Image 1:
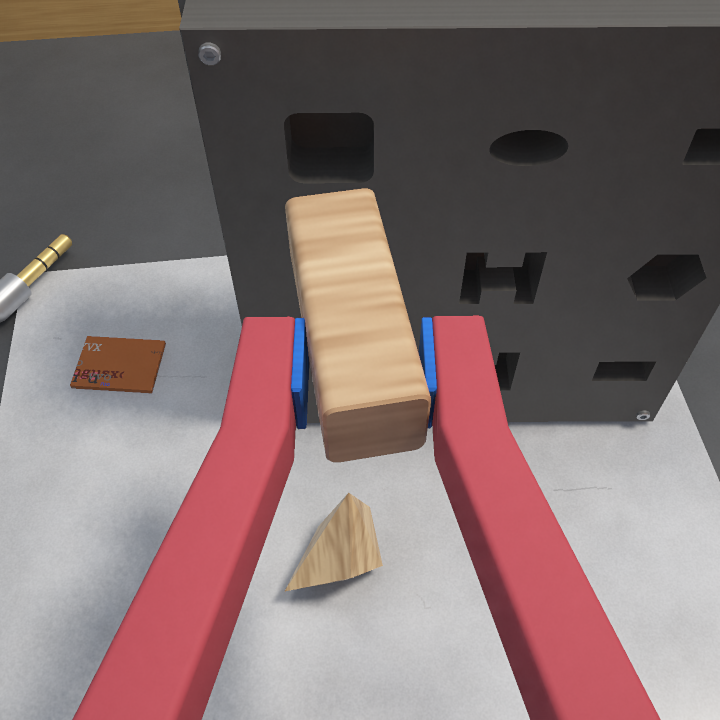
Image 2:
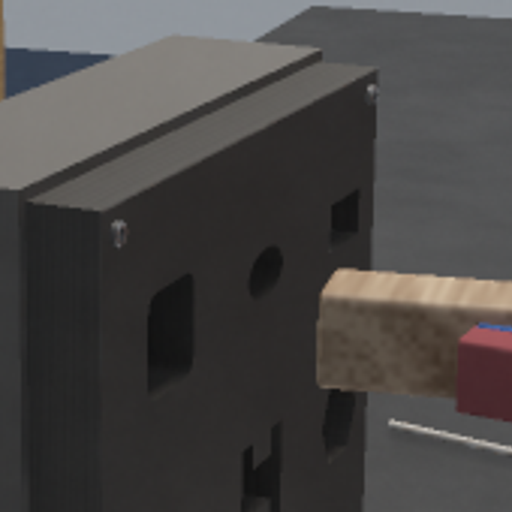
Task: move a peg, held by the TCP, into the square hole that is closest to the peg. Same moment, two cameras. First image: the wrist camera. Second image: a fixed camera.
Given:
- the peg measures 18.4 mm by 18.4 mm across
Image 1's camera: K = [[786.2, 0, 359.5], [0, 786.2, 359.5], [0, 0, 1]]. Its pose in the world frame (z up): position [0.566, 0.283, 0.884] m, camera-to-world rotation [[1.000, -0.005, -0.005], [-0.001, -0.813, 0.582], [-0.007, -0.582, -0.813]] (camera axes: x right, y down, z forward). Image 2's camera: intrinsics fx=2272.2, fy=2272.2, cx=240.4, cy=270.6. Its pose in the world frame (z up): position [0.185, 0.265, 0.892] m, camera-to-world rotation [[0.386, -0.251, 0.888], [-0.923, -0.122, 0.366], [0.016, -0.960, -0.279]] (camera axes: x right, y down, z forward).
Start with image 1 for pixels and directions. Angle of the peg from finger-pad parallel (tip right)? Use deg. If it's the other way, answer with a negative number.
-10
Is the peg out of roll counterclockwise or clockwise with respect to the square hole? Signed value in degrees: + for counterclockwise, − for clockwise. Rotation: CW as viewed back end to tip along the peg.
0
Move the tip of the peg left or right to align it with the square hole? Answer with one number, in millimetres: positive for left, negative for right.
1
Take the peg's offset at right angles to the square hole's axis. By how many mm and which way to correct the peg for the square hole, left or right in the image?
1 mm left
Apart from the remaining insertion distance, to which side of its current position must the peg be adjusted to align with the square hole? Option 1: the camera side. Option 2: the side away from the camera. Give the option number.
2
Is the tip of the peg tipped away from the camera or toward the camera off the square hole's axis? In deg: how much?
1° away
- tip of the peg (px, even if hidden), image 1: [330, 224]
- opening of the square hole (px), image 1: [330, 149]
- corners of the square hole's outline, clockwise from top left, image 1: [282, 113], [374, 112], [373, 182], [289, 183]
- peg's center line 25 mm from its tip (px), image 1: [351, 315]
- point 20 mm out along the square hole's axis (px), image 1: [328, 208]
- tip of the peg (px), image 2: [326, 327]
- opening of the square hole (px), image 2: [171, 336]
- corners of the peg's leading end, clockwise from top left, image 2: [336, 269], [333, 357], [316, 386], [319, 295]
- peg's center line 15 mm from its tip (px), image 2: [407, 333]
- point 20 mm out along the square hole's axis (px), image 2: [269, 350]
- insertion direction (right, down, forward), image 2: [-0.92, -0.12, 0.37]
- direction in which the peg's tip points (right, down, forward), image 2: [-0.98, -0.08, 0.20]
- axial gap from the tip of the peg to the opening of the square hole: 31 mm
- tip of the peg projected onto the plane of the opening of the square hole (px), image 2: [173, 305]
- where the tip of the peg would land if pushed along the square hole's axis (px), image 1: [333, 130]
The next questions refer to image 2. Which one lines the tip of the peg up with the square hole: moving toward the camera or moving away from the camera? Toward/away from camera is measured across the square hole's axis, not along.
away
